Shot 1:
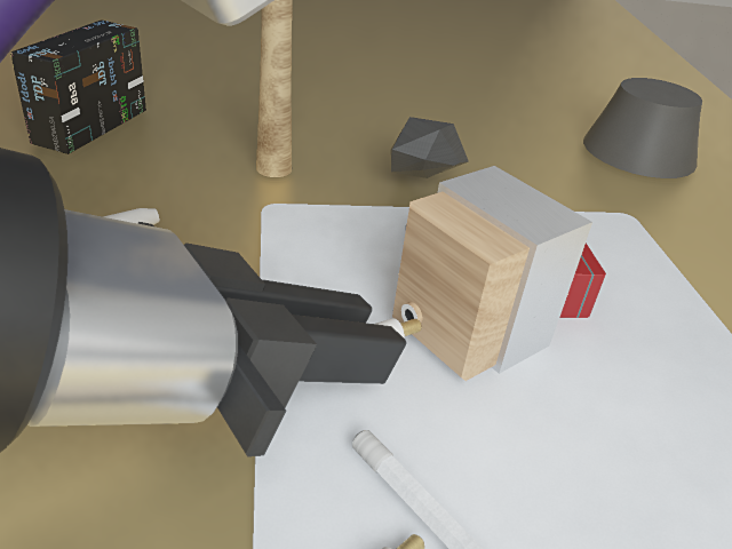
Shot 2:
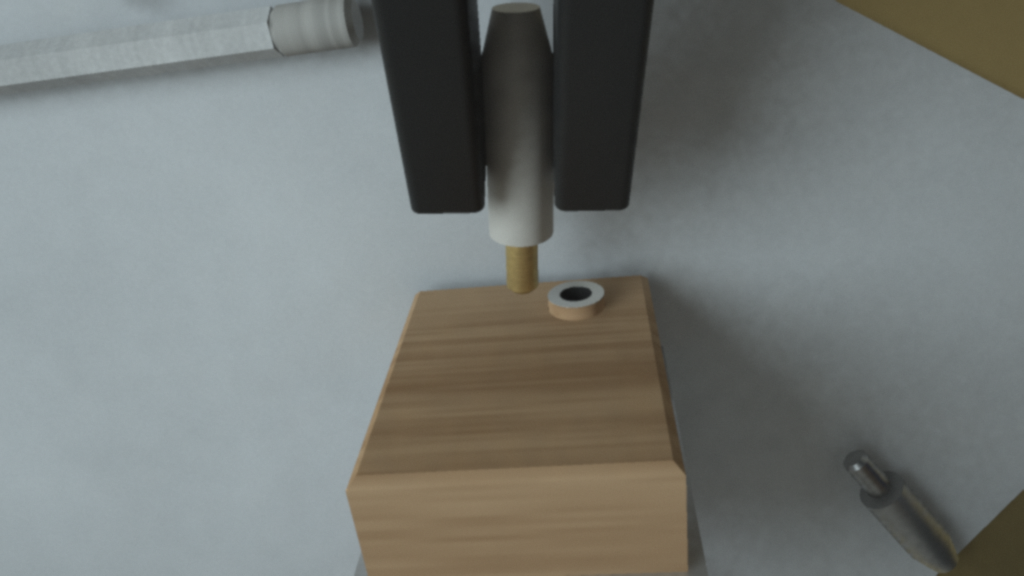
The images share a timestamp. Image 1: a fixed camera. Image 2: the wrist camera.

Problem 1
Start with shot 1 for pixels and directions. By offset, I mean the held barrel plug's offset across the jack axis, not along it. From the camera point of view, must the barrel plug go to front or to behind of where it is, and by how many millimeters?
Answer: To behind, 8.3 mm
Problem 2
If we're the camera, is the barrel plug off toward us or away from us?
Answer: toward us
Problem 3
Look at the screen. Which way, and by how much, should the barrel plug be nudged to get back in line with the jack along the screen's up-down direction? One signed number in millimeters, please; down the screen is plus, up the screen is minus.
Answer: -4.8 mm
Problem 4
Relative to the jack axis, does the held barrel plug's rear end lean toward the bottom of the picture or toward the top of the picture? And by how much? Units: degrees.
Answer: 6° up
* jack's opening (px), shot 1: (409, 315)
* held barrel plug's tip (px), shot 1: (418, 324)
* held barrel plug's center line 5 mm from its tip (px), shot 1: (408, 327)
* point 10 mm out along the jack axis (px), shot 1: (390, 324)
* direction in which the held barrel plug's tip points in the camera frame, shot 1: [0.83, -0.21, 0.51]
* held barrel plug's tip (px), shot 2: (522, 288)
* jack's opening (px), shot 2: (575, 293)
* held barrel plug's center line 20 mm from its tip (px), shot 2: (520, 182)
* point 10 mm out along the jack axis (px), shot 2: (571, 242)
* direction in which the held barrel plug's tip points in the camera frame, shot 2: [0.03, 0.86, 0.51]
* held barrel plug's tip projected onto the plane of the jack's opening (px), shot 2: (524, 306)
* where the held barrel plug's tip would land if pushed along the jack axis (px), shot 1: (425, 321)
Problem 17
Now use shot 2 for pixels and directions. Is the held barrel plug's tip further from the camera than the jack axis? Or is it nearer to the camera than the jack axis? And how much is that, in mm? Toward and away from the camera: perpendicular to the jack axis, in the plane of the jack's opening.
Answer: 2.8 mm nearer
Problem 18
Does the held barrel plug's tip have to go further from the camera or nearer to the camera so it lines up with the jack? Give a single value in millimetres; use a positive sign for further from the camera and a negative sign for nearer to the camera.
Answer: 2.8
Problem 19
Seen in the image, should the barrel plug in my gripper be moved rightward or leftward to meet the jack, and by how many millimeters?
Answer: Rightward, 9.2 mm
